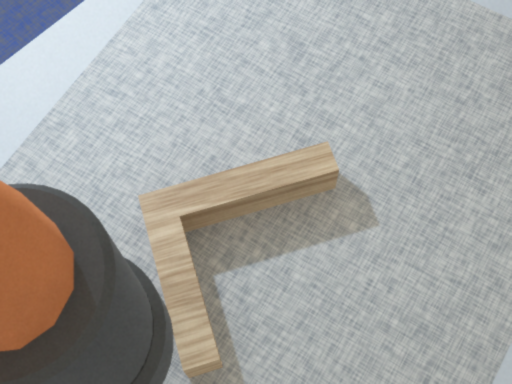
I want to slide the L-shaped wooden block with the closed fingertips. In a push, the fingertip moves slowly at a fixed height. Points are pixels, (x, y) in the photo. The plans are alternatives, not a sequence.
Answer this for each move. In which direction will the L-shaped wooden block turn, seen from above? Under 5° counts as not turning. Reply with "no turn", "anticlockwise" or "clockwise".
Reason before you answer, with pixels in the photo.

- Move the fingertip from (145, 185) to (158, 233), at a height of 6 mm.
Center of mass: (217, 233)
Looking along the push, its line passes 42 mm right of the center of mass.
Pushing on the right turns it counterclockwise.
Answer: anticlockwise

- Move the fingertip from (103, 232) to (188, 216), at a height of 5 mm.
Center of mass: (217, 233)
Looking along the push, its line passes 22 mm left of the center of mass.
Pushing on the left turns it clockwise.
Answer: clockwise

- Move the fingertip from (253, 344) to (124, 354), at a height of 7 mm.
Center of mass: (217, 233)
Looking along the push, its line passes 80 mm left of the center of mass.
Pushing on the left turns it clockwise.
Answer: clockwise

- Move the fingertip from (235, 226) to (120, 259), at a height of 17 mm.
Center of mass: (217, 233)
Looking along the push, its line passes 2 mm right of the center of mass.
That leaves almost no lever to turn it.
Answer: no turn

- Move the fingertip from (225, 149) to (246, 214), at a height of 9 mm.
Center of mass: (217, 233)
Looking along the push, its line passes 25 mm left of the center of mass.
Pushing on the left turns it clockwise.
Answer: clockwise
